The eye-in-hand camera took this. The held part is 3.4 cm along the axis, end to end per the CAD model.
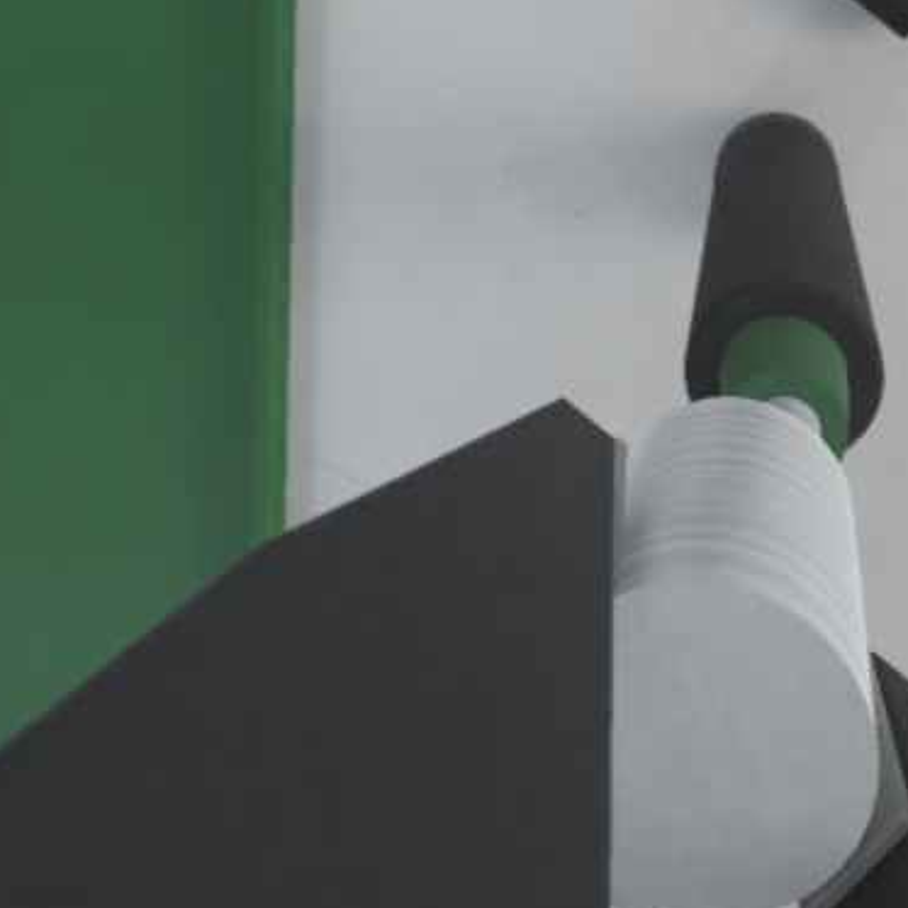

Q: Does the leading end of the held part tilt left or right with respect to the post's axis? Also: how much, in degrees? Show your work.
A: Leading end at (734, 510)
30 mm back along its center line: (708, 707)
If it were straight, that would be at (721, 763)
The difference has a component of 13.8 px left
At about 18.78 px/mm, that's 13.8 / 18.78 = 0.7 mm
Its tail end leans asin(0.7 / 30) = 1° that way, so its leading end points right
Answer: Right, 1°

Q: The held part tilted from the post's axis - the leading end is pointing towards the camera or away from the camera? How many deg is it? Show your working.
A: If it were straight, the held part would be seen about 26° from end-on
It's seen about 20° from end-on
Its tail end leans 26 - 20 = 6° towards the camera, so its leading end points away from the camera
Answer: Away, 6°

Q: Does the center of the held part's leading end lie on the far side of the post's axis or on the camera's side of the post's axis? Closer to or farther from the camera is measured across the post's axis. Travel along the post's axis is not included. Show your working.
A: Leading end at (734, 510), post at (786, 472)
Gap along the axis ≈ 10.3 mm
Pushed straight on, it lands at (736, 454)
Its miss has a component of 15.4 px towards the camera
Scale that way ≈ 11.6 px/mm
Offset = 15.4 / 11.6 = 1.3 mm
Answer: Camera's side

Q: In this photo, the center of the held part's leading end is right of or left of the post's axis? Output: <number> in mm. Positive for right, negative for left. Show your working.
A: Leading end at (734, 510), post at (786, 472)
Gap along the axis ≈ 10.3 mm
Pushed straight on, it lands at (736, 454)
Its miss has a component of 49.6 px left
Scale that way ≈ 12.36 px/mm
Offset = 49.6 / 12.36 = 4.0 mm
Answer: -4.0
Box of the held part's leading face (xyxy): [619, 396, 852, 625]
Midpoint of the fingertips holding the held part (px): (701, 582)
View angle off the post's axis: 24°
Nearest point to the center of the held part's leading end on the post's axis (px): (788, 531)
